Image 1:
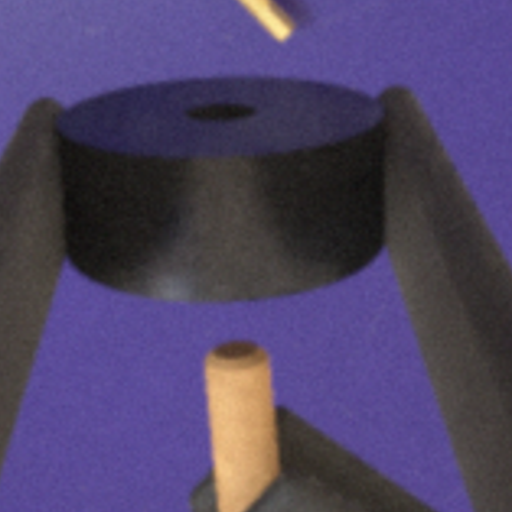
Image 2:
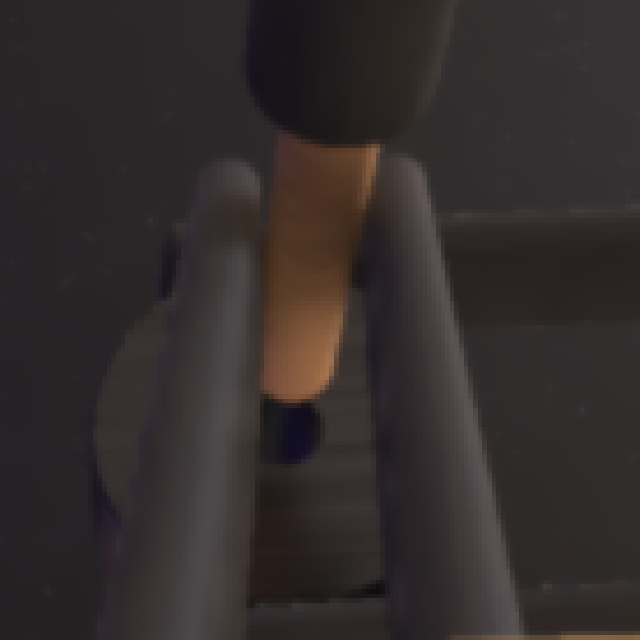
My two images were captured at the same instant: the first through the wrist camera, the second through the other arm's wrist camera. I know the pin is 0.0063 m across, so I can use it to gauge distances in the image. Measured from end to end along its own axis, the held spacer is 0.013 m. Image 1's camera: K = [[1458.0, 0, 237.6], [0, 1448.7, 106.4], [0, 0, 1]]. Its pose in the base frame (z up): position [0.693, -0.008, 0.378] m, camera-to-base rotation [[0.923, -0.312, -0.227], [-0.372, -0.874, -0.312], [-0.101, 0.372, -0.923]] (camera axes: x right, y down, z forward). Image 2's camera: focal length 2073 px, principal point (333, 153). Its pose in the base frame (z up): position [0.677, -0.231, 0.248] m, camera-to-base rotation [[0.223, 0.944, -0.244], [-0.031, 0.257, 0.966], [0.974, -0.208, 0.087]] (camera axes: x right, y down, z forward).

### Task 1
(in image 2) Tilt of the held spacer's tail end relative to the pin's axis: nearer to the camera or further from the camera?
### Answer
Nearer
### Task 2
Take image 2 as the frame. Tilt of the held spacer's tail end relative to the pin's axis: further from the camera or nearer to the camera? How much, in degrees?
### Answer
3 degrees nearer
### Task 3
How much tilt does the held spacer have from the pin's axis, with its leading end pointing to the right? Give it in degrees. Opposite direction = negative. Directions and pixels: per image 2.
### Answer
-1
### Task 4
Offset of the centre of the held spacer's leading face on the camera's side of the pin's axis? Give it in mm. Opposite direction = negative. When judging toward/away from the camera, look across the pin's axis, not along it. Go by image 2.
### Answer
0.0
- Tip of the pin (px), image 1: (235, 349)
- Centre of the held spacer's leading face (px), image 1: (225, 244)
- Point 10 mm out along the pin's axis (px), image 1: (226, 254)
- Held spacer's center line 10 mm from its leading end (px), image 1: (221, 145)
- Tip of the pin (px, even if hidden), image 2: (290, 368)
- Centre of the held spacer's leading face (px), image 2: (280, 428)
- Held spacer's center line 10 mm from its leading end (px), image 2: (272, 483)
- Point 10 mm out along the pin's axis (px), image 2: (280, 423)
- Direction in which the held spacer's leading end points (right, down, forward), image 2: [0.09, -0.58, -0.81]
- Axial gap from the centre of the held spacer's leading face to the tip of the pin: 11.0 mm
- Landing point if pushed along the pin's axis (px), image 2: (290, 367)
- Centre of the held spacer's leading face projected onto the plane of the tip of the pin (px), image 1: (235, 349)
